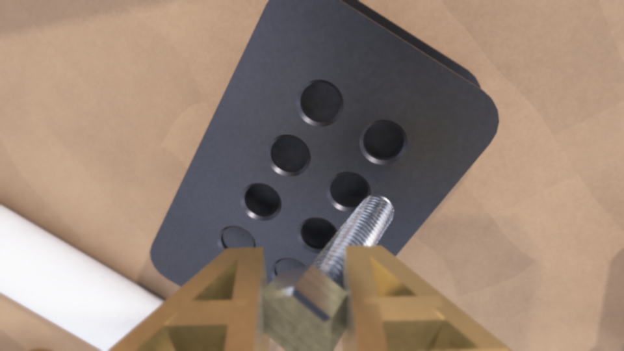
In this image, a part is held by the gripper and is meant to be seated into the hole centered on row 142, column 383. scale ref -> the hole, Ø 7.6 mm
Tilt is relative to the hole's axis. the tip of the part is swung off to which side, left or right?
right

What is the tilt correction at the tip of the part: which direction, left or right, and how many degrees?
Left, 15.7°

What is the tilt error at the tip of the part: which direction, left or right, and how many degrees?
Right, 15.7°

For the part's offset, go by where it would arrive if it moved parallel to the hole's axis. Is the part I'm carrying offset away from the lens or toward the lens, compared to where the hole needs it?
It's offset away from the lens.

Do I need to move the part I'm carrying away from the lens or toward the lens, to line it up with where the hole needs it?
I need to move it toward the lens.
